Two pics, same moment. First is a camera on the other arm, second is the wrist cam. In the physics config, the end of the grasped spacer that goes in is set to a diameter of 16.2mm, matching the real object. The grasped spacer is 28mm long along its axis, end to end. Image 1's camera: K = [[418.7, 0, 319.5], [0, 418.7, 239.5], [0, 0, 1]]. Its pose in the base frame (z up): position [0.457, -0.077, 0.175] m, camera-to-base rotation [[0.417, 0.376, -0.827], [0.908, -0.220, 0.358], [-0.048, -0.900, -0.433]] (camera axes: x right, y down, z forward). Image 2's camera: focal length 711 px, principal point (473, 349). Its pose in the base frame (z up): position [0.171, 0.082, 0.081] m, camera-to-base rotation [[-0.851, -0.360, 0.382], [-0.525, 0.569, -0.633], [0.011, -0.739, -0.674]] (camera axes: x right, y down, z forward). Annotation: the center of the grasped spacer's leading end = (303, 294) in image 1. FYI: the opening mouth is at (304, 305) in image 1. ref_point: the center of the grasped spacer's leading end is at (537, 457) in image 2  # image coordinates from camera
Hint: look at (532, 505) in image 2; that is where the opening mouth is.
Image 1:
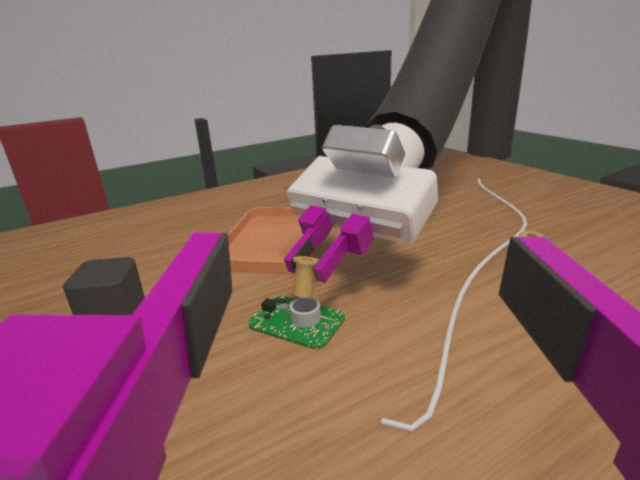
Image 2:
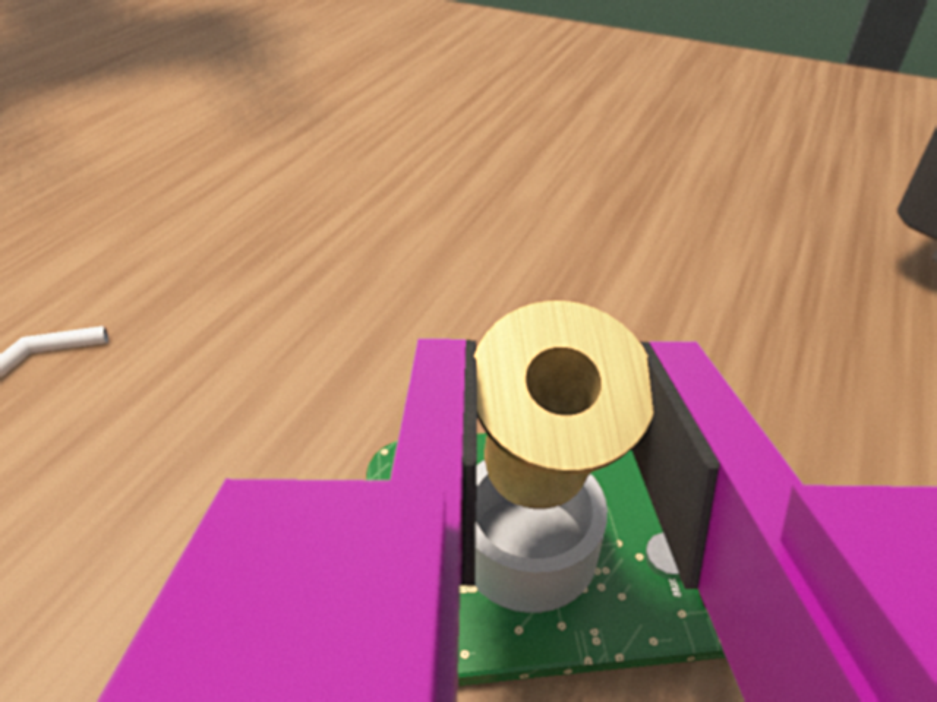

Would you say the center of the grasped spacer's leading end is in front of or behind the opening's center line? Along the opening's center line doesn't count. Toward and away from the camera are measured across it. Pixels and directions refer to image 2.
Behind
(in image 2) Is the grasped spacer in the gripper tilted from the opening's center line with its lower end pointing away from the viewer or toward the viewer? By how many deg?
19.8° away
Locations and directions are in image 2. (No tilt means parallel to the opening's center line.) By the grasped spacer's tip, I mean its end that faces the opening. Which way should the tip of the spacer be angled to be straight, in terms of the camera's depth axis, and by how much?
Toward the camera, 19.8°
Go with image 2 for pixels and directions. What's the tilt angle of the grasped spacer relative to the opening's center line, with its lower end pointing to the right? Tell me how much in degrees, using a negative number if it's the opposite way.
-4.3
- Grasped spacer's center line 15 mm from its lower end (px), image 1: (305, 275)
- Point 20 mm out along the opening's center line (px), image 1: (303, 283)
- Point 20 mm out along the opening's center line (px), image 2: (542, 422)
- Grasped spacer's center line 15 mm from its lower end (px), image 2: (549, 421)
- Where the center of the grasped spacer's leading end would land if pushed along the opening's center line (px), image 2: (532, 499)
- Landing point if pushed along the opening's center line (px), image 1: (303, 306)
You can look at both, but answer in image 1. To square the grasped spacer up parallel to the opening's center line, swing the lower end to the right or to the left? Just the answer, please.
Right
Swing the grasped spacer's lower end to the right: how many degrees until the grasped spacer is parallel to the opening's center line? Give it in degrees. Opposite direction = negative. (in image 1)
+11.3
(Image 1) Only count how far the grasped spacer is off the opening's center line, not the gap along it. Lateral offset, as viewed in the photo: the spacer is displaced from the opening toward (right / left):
Left
